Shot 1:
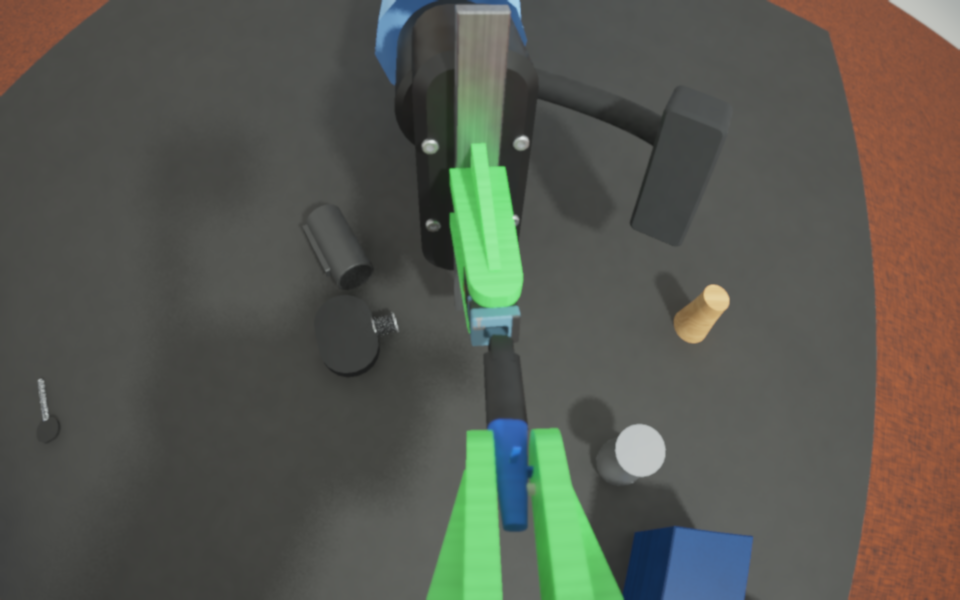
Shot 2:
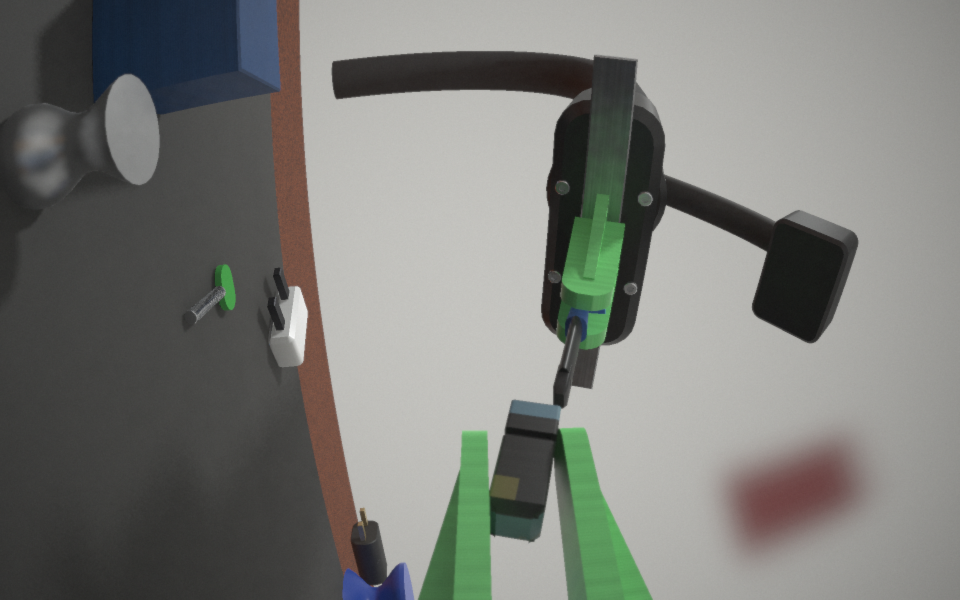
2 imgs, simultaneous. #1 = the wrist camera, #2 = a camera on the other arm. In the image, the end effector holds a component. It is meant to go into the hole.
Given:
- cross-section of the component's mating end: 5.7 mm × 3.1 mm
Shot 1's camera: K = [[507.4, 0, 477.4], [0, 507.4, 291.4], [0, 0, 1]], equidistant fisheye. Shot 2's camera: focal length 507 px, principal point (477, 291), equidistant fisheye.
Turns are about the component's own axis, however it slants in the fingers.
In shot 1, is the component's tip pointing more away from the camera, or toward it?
away
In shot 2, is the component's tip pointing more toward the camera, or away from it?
toward
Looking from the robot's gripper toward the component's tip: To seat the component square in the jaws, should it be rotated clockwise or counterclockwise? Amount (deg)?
counterclockwise, 6 deg
